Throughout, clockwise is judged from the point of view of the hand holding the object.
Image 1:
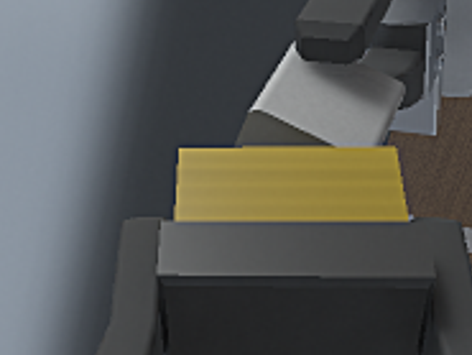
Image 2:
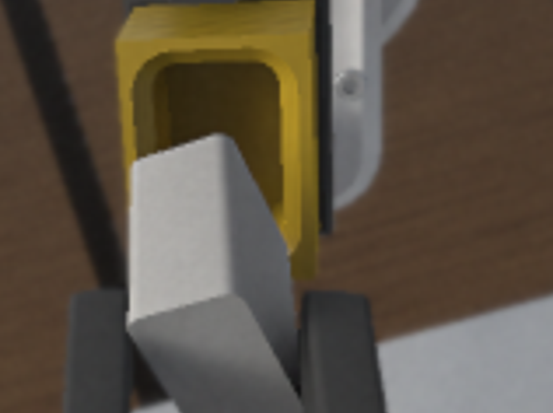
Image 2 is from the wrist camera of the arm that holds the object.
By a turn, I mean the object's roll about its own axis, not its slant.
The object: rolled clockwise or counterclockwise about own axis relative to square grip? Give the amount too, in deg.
Counterclockwise, 23 degrees
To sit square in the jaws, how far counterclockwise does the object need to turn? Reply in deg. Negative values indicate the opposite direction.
-23
